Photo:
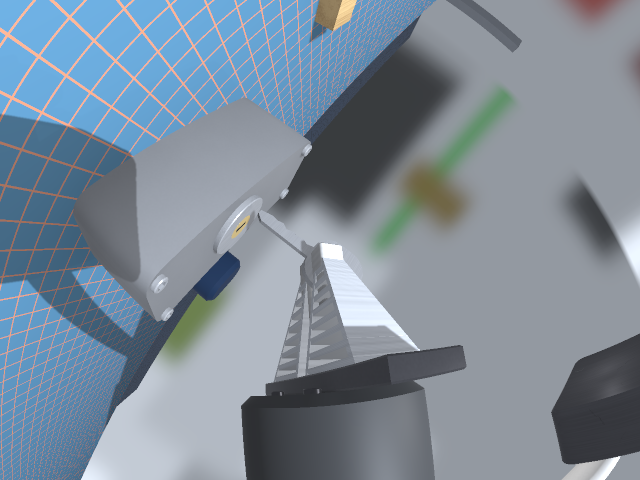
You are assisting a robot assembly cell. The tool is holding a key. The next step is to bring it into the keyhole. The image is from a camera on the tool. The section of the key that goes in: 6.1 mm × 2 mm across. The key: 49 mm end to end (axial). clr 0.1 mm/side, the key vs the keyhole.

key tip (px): [259, 212]
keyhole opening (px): [240, 226]
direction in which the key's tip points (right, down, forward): [-0.79, -0.61, -0.02]
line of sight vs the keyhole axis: 77 degrees
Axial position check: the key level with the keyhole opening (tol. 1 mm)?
no
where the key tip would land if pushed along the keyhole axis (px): [253, 207]
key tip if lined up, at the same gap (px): [246, 231]
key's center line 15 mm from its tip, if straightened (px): [288, 235]
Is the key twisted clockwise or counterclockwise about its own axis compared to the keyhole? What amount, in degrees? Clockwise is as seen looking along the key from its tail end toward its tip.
Unclear from this view: probably between 14 degrees clockwise and 16 degrees counterclockwise. A closer look or another angle would help.
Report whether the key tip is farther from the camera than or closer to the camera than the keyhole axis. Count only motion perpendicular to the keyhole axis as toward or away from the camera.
closer
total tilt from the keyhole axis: 0 degrees
